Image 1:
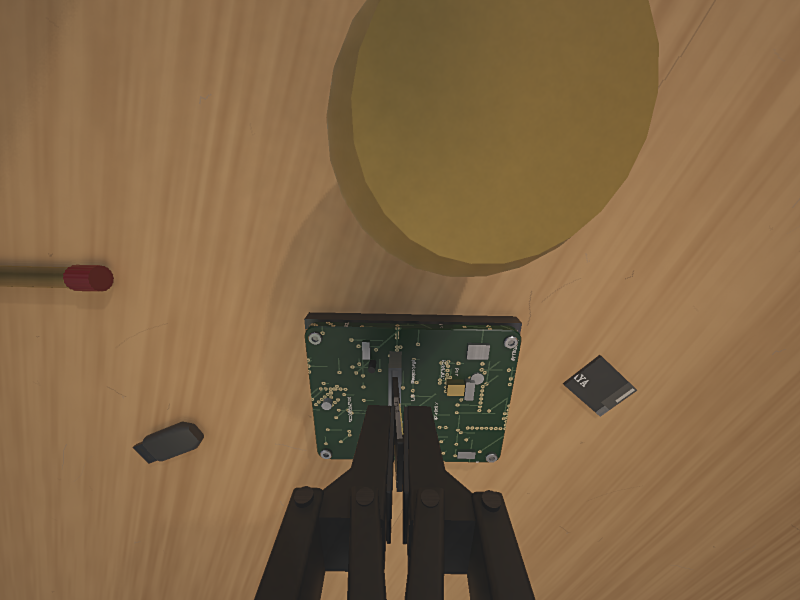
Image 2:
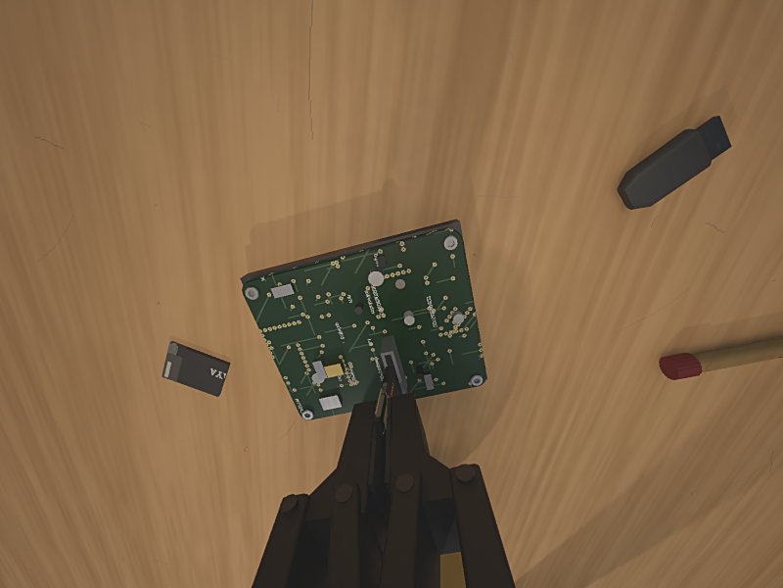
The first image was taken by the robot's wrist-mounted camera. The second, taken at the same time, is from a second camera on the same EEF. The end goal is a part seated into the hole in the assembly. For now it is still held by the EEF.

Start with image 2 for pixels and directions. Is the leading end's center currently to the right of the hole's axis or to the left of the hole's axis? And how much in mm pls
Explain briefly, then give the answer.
Leading end at x=395, y=389, hole at x=394, y=378
Gap along the axis ≈ 5.6 mm
Pushed straight in, it lands at x=395, y=381
Its miss has a component of 0.7 px to the right
Scale that way ≈ 2.23 px/mm
Offset = 0.7 / 2.23 = 0.3 mm
So: right, 0.3 mm
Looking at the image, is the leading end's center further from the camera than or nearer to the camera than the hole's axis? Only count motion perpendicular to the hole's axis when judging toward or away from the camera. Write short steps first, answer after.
Image 2: leading end at x=395, y=389, hole at x=394, y=378
Image 1: leading end at x=394, y=399, hole at x=394, y=394
Let g be the gap along the axis, d the offset away from image 2's camera, and s the offset to the right in image 2
s ≈ 0.3 mm
In image 2 it looks 4.9 mm out along the axis: 0.6 g + 0.8 d = 4.9
In image 1 it looks 2.0 mm out along the axis: 0.62 g - 0.76 d - 0.18 s = 2.0
Solving: g = 5.6 mm, d = 1.9 mm
So: further
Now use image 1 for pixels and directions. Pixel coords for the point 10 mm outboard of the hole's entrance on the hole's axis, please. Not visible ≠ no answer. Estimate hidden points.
x=393, y=410
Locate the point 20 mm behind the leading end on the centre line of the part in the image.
x=397, y=438
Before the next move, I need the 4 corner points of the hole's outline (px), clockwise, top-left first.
x=391, y=370, x=398, y=370, x=397, y=416, x=391, y=416
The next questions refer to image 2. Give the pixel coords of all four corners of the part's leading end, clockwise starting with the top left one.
x=385, y=366, x=390, y=365, x=404, y=411, x=399, y=412
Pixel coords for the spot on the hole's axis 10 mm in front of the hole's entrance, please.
x=394, y=392
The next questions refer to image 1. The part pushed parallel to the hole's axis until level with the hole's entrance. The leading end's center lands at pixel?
x=395, y=390
